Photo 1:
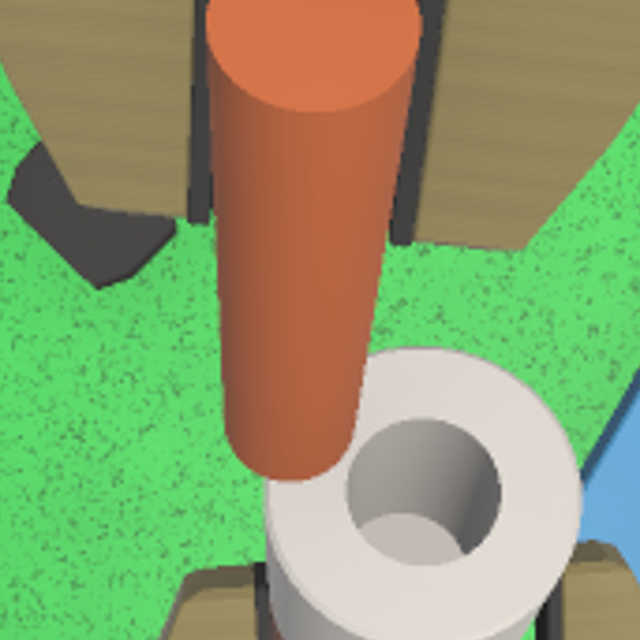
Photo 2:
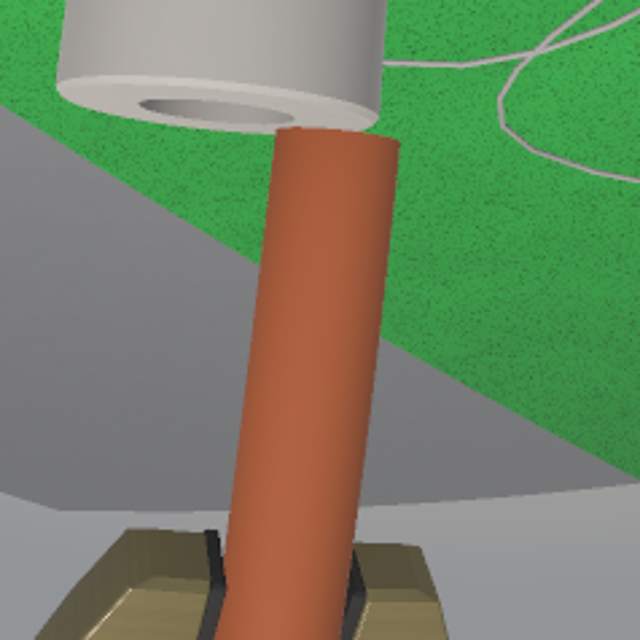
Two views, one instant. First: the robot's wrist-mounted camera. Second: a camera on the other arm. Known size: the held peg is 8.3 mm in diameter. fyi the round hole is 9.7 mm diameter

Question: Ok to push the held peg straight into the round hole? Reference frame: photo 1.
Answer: Not yet. Move the held peg 0.0089 m right and 0.0037 m closer to the camera. Then guide it straight in.
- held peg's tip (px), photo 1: [289, 419]
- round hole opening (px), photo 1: [424, 491]
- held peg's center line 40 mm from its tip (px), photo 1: [309, 85]
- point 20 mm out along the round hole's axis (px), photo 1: [452, 377]
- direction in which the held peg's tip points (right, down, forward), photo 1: [0.00, 0.39, 0.92]
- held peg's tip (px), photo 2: [338, 136]
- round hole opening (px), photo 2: [216, 112]
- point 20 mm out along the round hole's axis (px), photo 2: [184, 434]
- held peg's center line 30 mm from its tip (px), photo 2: [284, 580]
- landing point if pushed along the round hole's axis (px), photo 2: [338, 133]
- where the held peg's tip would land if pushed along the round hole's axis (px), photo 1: [289, 420]
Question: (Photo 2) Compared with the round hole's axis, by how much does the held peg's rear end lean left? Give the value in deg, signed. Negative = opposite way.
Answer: 1
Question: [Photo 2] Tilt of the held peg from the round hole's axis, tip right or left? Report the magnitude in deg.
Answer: right, 1°
